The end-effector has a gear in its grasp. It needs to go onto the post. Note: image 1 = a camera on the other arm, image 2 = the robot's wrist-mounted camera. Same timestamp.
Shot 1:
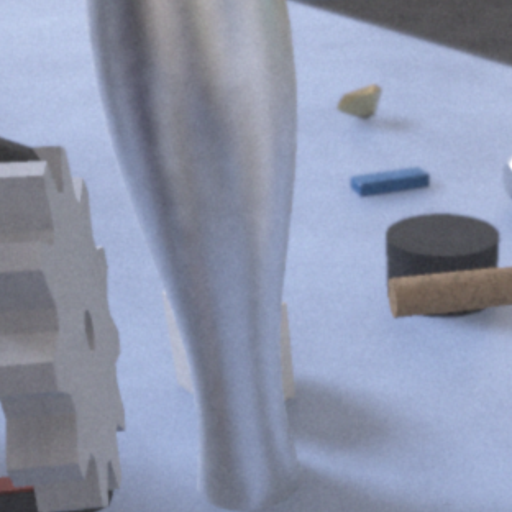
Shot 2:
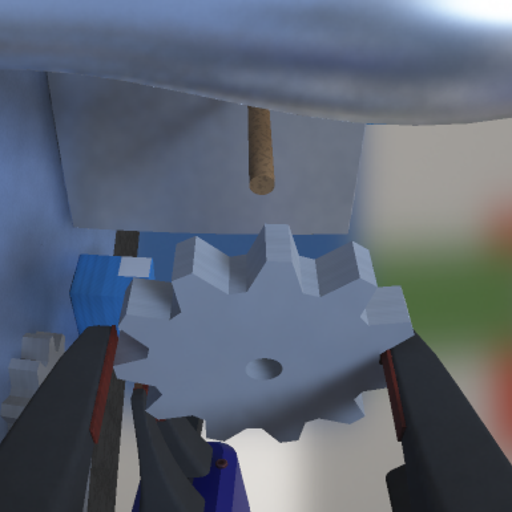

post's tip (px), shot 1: [392, 298]
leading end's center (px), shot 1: [89, 330]
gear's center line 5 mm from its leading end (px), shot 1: [55, 333]
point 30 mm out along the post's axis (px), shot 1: [201, 319]
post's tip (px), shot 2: [262, 185]
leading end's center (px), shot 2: [262, 332]
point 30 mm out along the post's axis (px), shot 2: [265, 276]
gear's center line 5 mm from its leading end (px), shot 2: [263, 352]
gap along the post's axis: 46.7 mm
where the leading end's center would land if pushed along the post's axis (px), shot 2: [258, 177]
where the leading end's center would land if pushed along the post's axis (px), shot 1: [389, 298]
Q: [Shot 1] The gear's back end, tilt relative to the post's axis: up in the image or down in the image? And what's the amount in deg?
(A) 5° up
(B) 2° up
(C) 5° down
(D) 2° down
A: B
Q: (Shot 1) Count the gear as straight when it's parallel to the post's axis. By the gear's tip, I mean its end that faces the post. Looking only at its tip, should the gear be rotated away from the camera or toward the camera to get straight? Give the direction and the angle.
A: Away from the camera, 4°
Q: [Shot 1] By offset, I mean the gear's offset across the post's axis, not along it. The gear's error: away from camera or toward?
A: Away from the camera.
